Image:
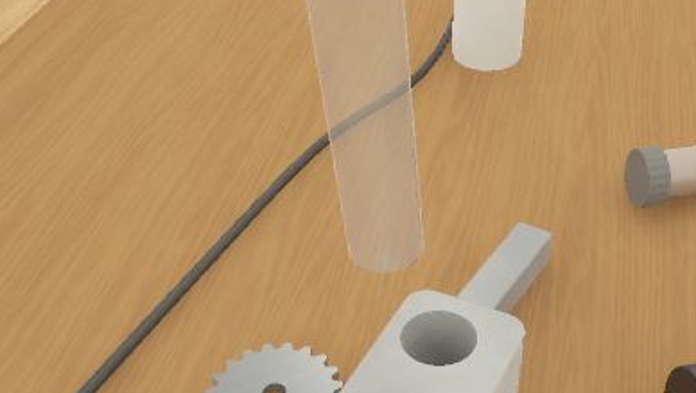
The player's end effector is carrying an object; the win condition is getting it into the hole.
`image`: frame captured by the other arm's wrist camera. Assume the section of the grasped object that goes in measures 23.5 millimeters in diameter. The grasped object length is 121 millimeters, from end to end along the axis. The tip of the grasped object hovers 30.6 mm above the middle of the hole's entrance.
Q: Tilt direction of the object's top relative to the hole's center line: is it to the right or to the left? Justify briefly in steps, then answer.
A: Lower end at (386, 250)
50 mm back along its center line: (367, 101)
If it were straight, that would be at (379, 103)
The difference has a component of 11.3 px to the left
At about 3.79 px/mm, that's 11.3 / 3.79 = 3.0 mm
Its top leans asin(3.0 / 50) = 3° that way, so its lower end points to the right
So: left
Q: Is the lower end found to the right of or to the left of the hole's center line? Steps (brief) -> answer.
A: Lower end at (386, 250), hole at (438, 337)
Gap along the axis ≈ 30.6 mm
Pushed straight in, it lands at (390, 321)
Its miss has a component of 48.2 px to the left
Scale that way ≈ 2.98 px/mm
Offset = 48.2 / 2.98 = 16.2 mm
So: left
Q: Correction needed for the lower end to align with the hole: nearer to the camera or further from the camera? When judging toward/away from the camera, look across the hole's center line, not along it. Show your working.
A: Lower end at (386, 250), hole at (438, 337)
Gap along the axis ≈ 30.6 mm
Pushed straight in, it lands at (390, 321)
Its miss has a component of 17.0 px further from the camera
Scale that way ≈ 2.11 px/mm
Offset = 17.0 / 2.11 = 8.1 mm
So: nearer
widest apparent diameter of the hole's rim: 77 px
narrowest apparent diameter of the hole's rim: 55 px
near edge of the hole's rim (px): (440, 366)
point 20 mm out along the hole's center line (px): (439, 292)
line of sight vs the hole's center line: 44 degrees
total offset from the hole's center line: 18.1 mm
